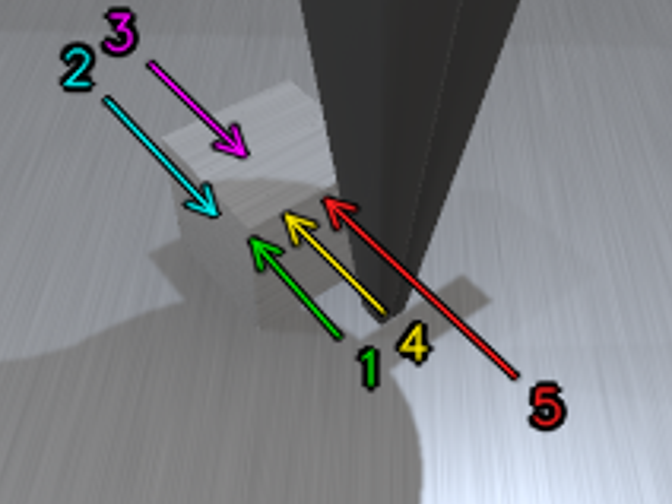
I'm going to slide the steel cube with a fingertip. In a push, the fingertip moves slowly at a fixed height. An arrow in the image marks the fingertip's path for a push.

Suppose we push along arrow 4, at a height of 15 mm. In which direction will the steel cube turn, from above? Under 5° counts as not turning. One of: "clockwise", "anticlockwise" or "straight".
straight
